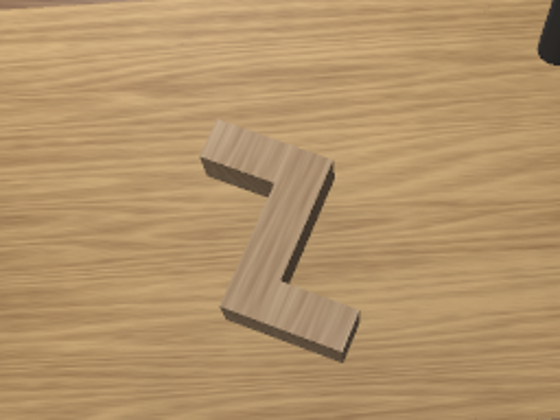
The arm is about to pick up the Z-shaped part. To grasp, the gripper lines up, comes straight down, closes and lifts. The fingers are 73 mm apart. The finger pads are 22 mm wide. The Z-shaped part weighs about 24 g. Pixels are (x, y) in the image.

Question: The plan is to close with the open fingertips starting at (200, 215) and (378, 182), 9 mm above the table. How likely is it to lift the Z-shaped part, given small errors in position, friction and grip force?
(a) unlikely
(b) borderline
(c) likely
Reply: b
